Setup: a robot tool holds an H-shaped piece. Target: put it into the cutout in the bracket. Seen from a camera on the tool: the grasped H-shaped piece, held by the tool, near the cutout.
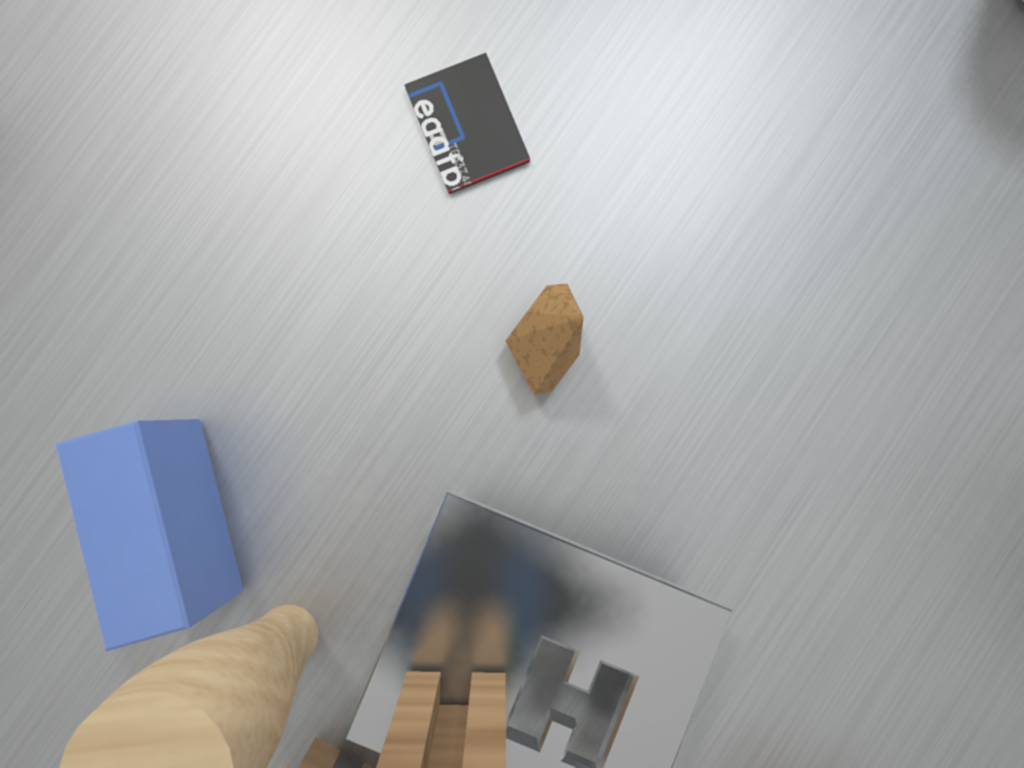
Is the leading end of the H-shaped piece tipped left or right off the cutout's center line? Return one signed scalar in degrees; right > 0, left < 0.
0
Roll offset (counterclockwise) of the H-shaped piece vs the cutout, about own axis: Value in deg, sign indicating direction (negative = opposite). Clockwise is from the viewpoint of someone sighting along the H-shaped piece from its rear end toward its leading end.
21
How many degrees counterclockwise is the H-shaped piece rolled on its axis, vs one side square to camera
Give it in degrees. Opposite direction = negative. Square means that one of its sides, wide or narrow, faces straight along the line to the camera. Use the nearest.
6
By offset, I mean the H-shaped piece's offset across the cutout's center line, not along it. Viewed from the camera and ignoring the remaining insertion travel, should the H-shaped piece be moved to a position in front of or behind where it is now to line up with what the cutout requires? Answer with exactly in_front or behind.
in_front
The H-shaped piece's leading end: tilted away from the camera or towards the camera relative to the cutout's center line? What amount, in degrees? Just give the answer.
Towards, 4 degrees
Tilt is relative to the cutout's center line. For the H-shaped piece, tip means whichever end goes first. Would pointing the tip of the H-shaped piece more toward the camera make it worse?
Yes
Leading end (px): (455, 720)
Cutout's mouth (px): (570, 705)
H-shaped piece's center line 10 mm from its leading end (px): (451, 750)
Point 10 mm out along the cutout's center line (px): (575, 730)
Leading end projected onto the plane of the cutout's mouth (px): (455, 718)
